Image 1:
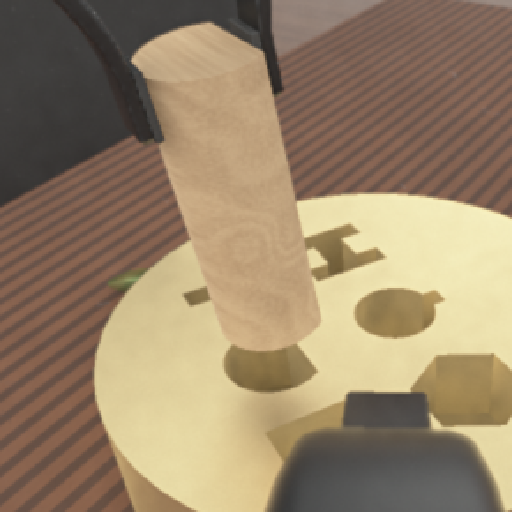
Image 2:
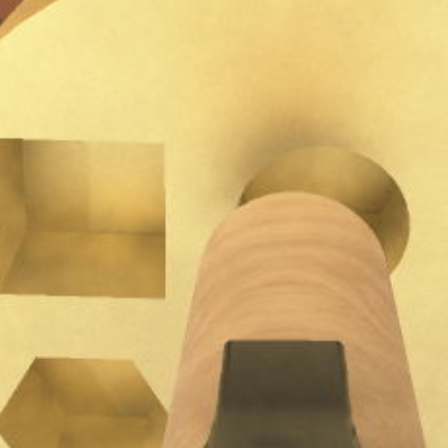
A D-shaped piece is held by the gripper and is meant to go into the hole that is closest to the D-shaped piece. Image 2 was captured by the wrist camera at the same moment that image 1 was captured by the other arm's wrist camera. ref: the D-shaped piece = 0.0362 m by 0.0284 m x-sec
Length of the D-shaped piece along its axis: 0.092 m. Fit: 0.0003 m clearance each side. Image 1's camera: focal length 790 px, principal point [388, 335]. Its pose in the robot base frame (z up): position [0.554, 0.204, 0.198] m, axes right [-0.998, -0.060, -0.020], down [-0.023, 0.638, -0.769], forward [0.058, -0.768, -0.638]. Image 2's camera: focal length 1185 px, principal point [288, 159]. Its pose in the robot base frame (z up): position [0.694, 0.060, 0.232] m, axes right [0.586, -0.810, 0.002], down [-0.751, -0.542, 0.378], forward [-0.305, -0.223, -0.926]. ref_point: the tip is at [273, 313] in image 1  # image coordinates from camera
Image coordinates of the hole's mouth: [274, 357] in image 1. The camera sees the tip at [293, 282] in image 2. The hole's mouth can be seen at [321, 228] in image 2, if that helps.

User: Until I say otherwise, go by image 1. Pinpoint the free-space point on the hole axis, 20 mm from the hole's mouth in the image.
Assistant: [267, 314]
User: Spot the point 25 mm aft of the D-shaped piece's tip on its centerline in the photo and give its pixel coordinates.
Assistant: [257, 255]
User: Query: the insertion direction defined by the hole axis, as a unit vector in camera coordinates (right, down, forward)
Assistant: [0.02, 0.77, 0.64]
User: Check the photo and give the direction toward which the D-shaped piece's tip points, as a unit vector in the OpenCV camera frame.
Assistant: [0.10, 0.73, 0.68]
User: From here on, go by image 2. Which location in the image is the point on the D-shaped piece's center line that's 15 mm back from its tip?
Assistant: [293, 314]
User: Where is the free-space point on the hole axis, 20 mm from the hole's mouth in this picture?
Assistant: [324, 272]
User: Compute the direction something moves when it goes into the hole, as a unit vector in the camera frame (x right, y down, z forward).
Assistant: [0.00, -0.38, 0.93]
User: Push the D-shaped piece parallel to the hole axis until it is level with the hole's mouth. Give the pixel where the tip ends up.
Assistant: [292, 226]
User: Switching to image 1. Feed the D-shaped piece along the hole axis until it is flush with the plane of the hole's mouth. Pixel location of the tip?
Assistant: [280, 367]
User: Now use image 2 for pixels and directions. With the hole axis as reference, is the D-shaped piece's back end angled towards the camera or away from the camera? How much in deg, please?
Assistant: 6° towards
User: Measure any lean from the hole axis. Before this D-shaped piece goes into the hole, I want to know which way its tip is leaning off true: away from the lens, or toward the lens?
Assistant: Away from the lens
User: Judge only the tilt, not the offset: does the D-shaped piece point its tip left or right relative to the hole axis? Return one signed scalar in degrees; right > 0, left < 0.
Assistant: 0
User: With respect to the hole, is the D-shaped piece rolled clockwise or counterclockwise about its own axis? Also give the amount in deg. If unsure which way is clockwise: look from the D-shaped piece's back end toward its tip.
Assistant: 6° counterclockwise
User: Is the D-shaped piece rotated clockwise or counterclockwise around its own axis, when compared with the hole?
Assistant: Counterclockwise
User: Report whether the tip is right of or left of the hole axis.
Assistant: Left
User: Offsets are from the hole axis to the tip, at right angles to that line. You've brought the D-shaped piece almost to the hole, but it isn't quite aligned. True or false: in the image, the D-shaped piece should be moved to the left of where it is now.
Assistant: False
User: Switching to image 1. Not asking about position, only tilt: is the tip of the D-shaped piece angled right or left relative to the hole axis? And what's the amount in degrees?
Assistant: 5° right
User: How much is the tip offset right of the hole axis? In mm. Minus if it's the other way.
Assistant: 1.9
